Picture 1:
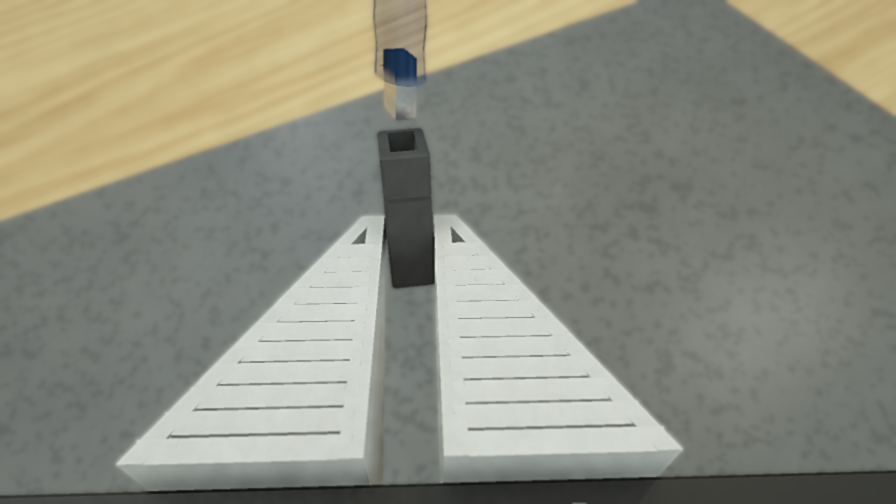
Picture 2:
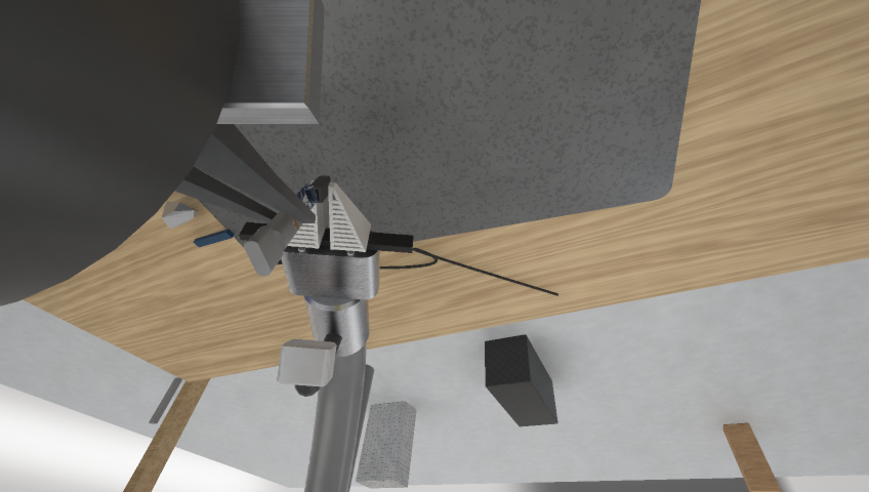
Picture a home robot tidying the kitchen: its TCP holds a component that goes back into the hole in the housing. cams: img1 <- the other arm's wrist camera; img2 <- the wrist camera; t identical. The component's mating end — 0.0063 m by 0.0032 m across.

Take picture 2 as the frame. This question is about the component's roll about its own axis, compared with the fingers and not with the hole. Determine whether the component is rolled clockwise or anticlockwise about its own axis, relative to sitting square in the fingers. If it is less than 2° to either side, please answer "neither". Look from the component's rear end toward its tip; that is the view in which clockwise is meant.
anticlockwise
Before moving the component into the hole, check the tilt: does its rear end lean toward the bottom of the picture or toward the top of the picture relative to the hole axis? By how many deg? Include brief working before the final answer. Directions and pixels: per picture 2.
Tip at (312, 191)
50 mm back along its center line: (288, 221)
If it were straight, that would be at (281, 224)
The difference has a component of 3.0 px toward the top of the picture
At about 1.99 px/mm, that's 3.0 / 1.99 = 1.5 mm
Its rear end leans asin(1.5 / 50) = 2° that way, so its tip points toward the bottom of the picture
Answer: up, 2°
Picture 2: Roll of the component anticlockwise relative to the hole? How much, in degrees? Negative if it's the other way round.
13
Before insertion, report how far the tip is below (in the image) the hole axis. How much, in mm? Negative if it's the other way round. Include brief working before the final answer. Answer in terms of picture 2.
Tip at (312, 191), hole at (315, 195)
Gap along the axis ≈ 3.0 mm
Pushed straight in, it lands at (314, 189)
Its miss has a component of 5.6 px toward the top of the picture
Scale that way ≈ 1.61 px/mm
Offset = 5.6 / 1.61 = 3.5 mm
Answer: -3.5
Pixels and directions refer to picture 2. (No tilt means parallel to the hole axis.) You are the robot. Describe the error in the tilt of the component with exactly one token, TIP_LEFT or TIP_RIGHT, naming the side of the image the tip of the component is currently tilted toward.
TIP_LEFT
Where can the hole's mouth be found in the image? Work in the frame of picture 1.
(402, 141)
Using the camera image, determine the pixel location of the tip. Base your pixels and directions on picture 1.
(399, 113)
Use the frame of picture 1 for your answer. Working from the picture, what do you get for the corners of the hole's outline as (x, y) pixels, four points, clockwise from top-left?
(387, 132), (413, 130), (418, 150), (390, 152)
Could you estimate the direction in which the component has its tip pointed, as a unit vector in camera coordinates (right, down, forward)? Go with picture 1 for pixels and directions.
[-0.04, 0.85, 0.53]
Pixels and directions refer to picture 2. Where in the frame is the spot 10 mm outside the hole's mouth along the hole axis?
(310, 200)
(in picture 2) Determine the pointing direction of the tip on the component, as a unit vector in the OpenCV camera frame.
[-0.07, -0.43, 0.90]
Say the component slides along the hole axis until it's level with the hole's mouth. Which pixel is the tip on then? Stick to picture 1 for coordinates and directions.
(401, 132)
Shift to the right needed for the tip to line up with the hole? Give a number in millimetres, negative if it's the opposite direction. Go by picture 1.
0.1
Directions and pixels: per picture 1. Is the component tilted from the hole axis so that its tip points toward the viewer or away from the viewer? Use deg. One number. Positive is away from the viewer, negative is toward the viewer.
-2
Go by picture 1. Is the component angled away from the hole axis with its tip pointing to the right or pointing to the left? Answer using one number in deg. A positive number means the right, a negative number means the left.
-4
